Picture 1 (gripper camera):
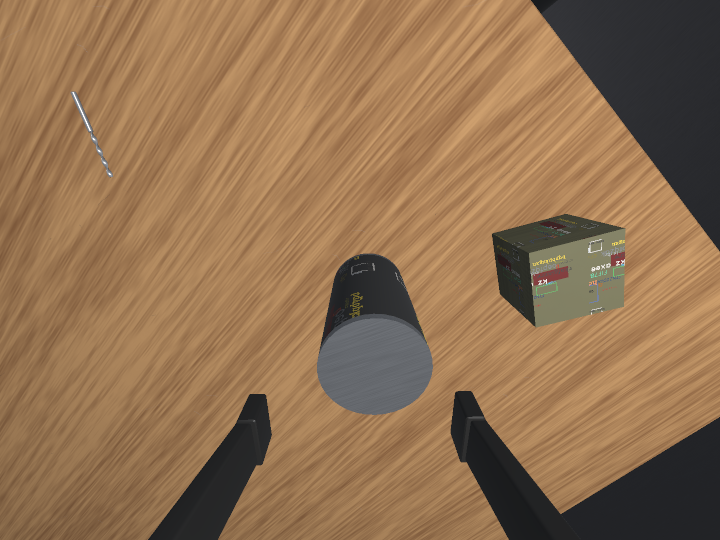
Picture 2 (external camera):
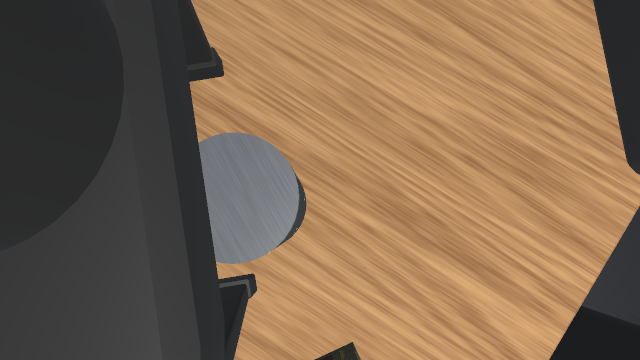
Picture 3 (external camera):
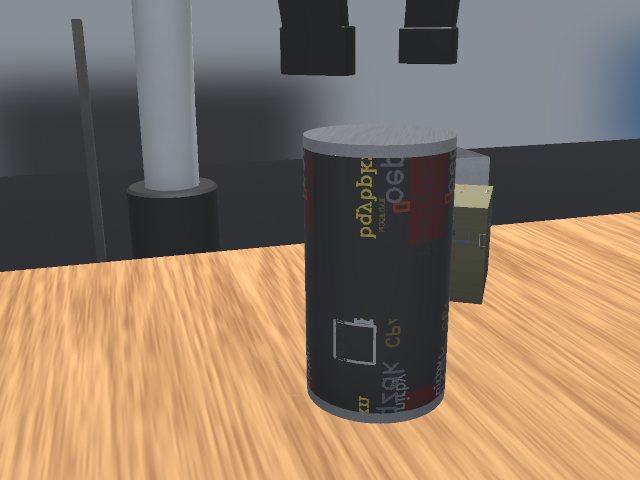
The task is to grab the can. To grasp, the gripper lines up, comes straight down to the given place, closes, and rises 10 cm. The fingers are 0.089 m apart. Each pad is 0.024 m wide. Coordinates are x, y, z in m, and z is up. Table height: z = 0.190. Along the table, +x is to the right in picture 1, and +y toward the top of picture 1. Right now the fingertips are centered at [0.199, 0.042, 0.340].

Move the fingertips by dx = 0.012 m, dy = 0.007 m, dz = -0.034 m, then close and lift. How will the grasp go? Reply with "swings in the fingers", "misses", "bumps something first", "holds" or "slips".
holds

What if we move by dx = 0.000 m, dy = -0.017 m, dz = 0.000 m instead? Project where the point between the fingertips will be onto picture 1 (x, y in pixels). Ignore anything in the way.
[360, 440]

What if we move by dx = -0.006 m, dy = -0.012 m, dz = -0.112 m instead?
[352, 321]

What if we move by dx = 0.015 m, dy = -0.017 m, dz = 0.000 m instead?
[391, 439]

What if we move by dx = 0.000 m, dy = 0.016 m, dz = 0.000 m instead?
[360, 386]

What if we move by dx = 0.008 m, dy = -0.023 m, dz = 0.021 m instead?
[380, 491]

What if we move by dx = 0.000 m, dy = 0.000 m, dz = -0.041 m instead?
[360, 361]

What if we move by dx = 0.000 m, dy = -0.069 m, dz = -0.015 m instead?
[360, 483]

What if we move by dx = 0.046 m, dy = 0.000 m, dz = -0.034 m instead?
[437, 368]
